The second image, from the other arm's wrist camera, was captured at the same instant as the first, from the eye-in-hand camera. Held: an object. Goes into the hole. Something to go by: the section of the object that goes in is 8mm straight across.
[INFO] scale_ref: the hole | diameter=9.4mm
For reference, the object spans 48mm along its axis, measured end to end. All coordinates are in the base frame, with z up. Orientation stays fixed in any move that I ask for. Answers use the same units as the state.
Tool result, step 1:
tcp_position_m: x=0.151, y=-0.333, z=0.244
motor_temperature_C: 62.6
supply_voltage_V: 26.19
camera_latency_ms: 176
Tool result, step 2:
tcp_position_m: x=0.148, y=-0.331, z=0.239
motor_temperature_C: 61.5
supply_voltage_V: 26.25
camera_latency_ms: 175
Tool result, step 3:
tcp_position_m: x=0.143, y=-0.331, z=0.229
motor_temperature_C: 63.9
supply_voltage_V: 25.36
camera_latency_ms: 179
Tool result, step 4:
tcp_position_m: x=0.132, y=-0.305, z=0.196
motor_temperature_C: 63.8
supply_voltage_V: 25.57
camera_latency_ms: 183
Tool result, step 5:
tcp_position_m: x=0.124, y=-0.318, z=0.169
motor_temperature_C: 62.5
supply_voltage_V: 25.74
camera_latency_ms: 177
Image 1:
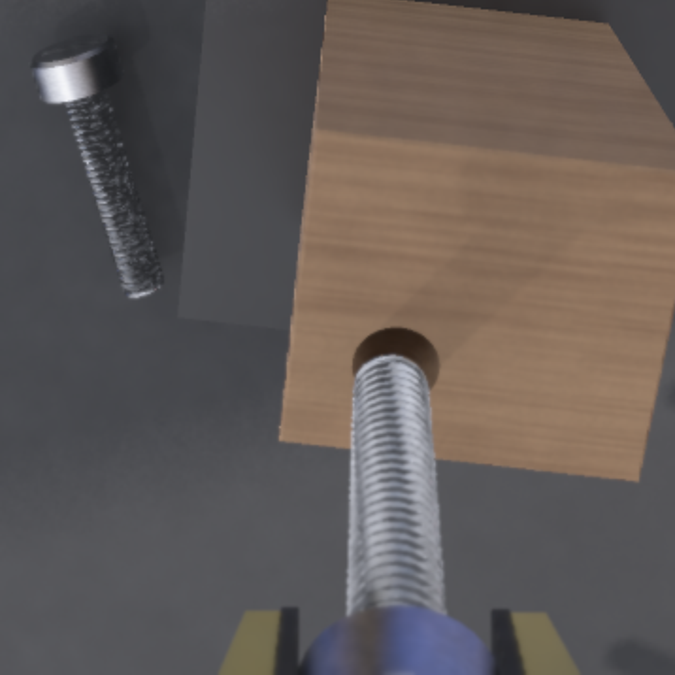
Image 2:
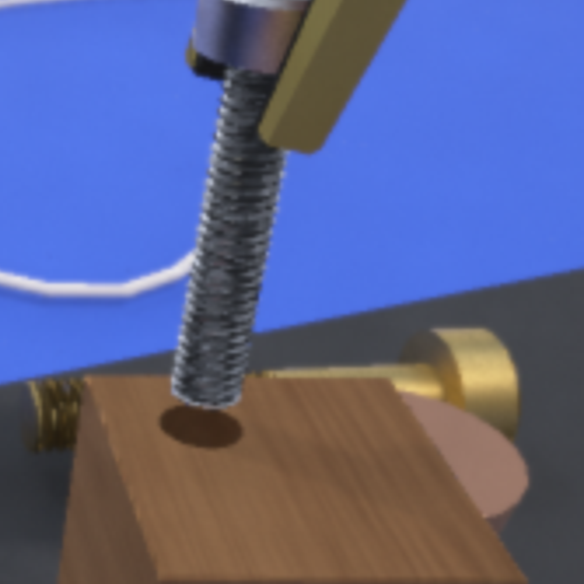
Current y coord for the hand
-0.318 m

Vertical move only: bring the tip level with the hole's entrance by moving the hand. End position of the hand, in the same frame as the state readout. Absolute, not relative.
x=0.124, y=-0.318, z=0.165

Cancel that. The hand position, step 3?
x=0.143, y=-0.331, z=0.229
